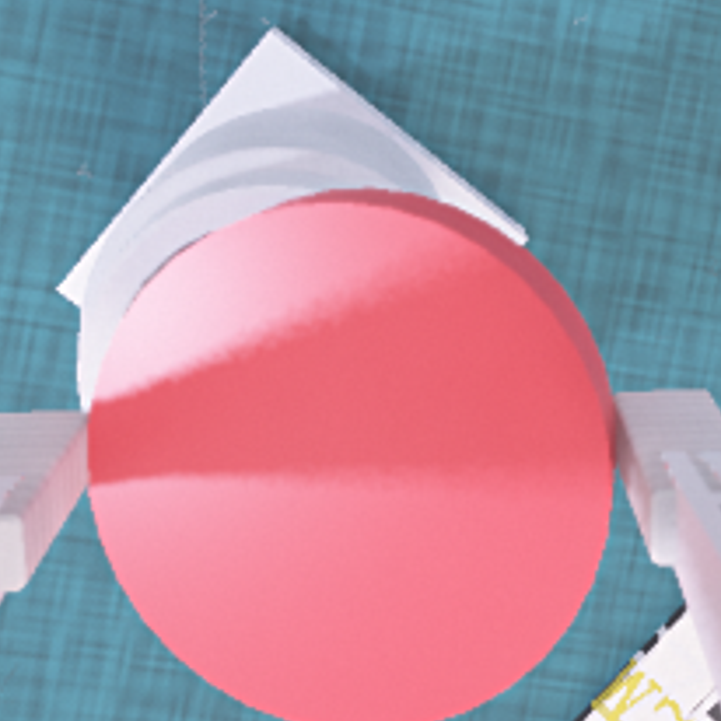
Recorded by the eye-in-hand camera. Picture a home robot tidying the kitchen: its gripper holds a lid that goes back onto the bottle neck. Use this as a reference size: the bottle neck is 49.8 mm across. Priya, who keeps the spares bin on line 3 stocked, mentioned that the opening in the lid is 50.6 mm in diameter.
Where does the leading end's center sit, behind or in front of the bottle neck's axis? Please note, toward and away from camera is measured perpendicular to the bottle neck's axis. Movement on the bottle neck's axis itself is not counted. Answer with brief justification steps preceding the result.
Leading end at [369, 432], bottle neck at [270, 373]
Gap along the axis ≈ 24.5 mm
Pushed straight on, it lands at [369, 358]
Its miss has a component of 23.7 px toward the viewer
Scale that way ≈ 7.35 px/mm
Offset = 23.7 / 7.35 = 3.2 mm
So: in front
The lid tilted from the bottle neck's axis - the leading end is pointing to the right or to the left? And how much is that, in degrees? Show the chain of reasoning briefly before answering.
Leading end at [369, 432]
10 mm back along its center line: [346, 463]
If it were straight, that would be at [369, 470]
The difference has a component of 23.8 px to the left
At about 9.64 px/mm, that's 23.8 / 9.64 = 2.5 mm
Its back end leans asin(2.5 / 10) = 14° that way, so its leading end points to the right
So: 14 degrees right
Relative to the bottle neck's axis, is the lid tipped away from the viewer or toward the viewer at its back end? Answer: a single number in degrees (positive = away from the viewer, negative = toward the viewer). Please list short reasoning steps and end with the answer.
Leading end at [369, 432]
10 mm back along its center line: [346, 463]
If it were straight, that would be at [369, 470]
The difference has a component of 3.9 px toward the viewer
At about 9.16 px/mm, that's 3.9 / 9.16 = 0.4 mm
Its back end leans asin(0.4 / 10) = 2° that way, so its leading end points away from the viewer
So: -2
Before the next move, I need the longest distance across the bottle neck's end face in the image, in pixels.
369
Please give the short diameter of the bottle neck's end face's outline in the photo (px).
348
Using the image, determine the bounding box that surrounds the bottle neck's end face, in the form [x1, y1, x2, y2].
[83, 194, 452, 545]
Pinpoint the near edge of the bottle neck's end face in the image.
[290, 195]
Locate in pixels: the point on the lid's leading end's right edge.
[614, 475]
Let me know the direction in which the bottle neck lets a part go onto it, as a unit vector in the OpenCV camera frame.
[-0.09, -0.14, 0.99]
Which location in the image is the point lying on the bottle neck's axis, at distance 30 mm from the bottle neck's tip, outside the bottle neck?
[248, 470]
